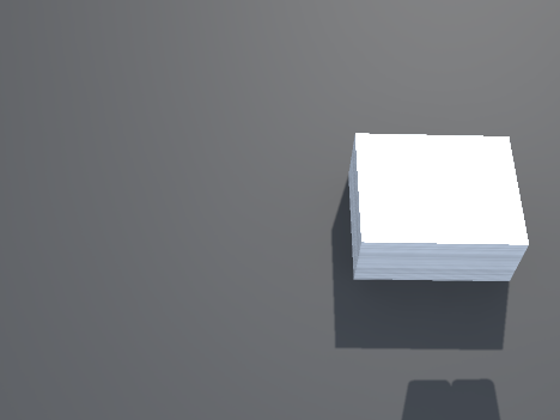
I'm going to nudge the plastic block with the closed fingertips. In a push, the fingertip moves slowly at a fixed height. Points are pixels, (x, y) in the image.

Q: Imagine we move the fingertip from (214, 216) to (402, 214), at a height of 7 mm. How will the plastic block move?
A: It slides along with almost no turn.
